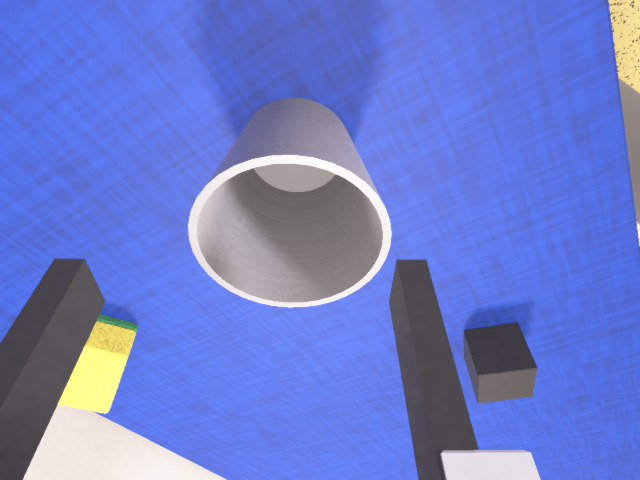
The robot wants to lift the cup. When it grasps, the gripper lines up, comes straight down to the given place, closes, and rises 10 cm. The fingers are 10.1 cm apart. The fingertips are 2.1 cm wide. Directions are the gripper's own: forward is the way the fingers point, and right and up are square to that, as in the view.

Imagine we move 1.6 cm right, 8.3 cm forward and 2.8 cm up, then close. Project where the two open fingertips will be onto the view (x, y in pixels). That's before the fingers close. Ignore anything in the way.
(181, 97) and (410, 99)

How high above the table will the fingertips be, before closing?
3.1 cm

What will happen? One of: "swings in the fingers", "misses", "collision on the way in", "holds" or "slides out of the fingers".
slides out of the fingers

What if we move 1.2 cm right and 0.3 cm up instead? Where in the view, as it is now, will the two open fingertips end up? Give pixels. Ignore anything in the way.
(128, 274) and (428, 275)
